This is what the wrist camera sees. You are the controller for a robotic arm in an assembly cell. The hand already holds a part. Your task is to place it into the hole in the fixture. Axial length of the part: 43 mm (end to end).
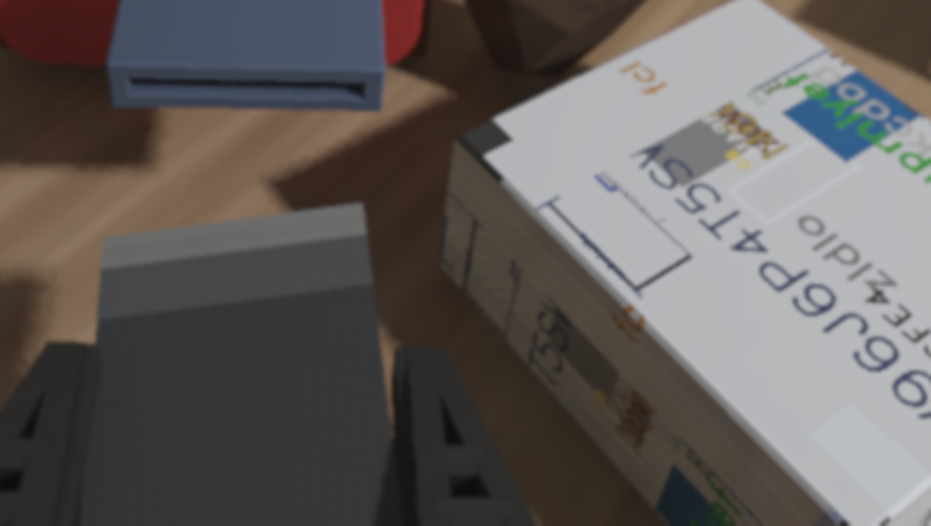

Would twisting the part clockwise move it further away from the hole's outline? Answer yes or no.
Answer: No
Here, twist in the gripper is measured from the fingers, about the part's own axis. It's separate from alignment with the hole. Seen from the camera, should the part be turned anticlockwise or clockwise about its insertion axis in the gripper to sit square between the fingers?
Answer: Clockwise
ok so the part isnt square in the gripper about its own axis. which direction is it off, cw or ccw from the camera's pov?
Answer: ccw
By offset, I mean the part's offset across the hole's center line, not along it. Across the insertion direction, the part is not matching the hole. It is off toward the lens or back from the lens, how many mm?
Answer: Toward the lens, 3.8 mm.
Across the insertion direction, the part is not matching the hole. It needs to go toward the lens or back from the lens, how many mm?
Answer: Back from the lens, 3.8 mm.
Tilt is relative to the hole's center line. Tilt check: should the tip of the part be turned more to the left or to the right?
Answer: right
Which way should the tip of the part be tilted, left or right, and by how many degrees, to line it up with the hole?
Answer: Right, 4.6 degrees
